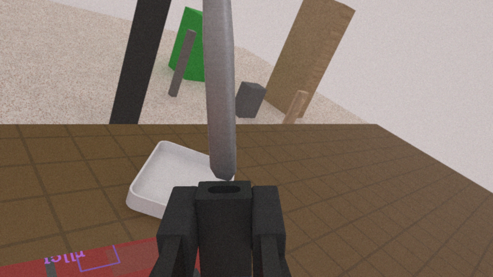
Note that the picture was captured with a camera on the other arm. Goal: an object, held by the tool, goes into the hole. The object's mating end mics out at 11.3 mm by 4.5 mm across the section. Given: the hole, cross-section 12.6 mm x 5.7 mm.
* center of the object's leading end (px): [223, 177]
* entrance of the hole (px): [224, 189]
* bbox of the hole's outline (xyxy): [207, 185, 240, 193]
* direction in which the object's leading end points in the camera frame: [0.00, 0.91, 0.41]
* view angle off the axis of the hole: 61°
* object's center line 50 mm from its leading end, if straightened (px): [219, 47]
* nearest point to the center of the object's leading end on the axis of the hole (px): [224, 184]
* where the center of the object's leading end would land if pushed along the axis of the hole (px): [223, 182]

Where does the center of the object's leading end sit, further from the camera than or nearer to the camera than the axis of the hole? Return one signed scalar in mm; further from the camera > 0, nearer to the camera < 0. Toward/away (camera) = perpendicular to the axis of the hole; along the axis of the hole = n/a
6

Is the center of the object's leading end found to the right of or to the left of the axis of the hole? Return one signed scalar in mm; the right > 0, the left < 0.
0

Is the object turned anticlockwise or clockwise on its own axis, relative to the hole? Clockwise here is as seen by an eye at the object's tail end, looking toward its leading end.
clockwise

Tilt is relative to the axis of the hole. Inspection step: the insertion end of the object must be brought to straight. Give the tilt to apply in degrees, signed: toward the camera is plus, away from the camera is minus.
4°

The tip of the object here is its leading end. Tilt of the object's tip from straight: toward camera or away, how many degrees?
Away, 4°
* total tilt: 4°
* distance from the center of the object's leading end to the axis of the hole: 6 mm
